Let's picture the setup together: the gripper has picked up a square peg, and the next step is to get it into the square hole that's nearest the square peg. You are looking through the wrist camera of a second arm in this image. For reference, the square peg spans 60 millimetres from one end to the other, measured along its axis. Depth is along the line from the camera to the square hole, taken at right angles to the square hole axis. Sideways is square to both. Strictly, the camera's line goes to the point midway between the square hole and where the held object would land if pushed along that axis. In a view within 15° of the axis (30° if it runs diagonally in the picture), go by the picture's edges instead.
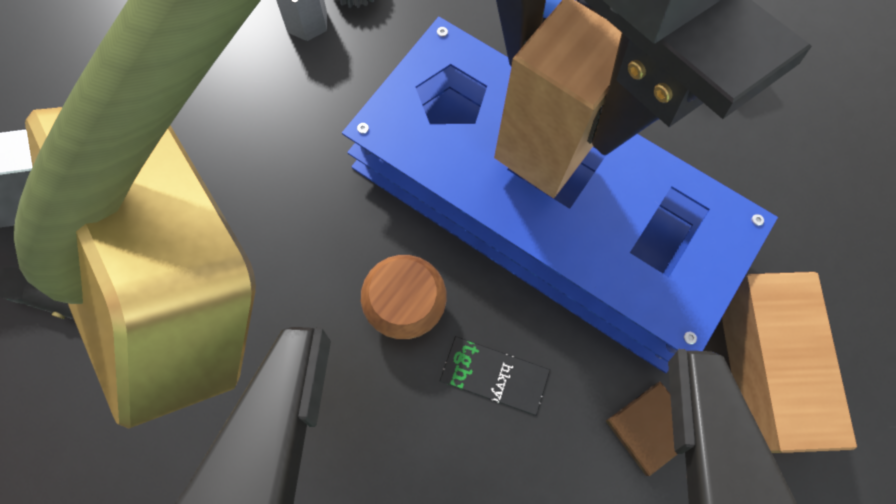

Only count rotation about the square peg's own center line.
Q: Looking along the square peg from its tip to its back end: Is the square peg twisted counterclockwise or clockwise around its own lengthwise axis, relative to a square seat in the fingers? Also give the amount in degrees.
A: 16 deg clockwise

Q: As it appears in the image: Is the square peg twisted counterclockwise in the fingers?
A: yes
